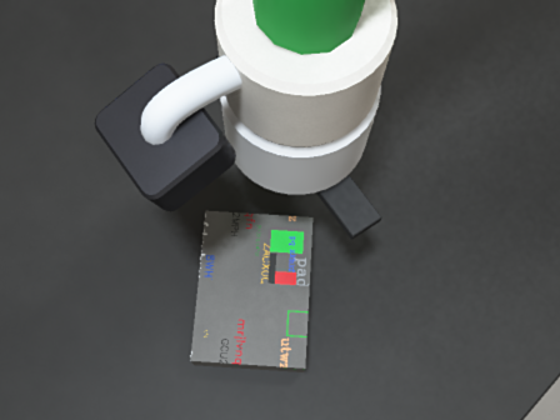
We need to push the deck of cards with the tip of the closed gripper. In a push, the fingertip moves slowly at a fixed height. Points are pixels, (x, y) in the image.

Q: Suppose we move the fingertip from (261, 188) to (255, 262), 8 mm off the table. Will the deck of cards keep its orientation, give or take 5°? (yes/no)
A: yes
